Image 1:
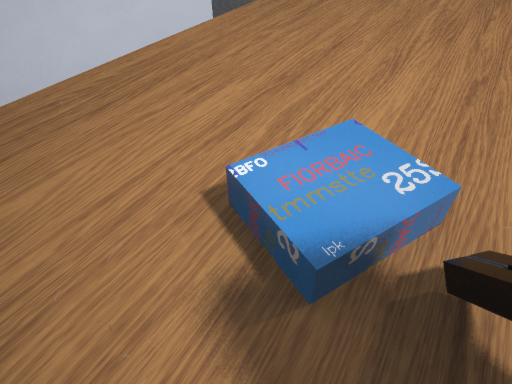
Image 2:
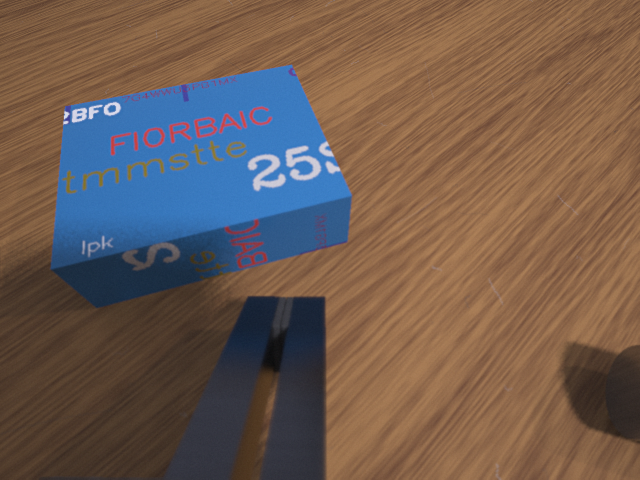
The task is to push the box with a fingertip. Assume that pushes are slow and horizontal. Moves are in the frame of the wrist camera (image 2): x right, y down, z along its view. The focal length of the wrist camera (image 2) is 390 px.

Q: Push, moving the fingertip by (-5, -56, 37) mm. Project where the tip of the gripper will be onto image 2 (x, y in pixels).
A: (280, 144)

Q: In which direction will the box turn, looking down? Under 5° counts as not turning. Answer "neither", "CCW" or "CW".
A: CCW

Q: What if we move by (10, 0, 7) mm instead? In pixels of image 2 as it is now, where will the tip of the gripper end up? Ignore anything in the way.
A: (322, 312)
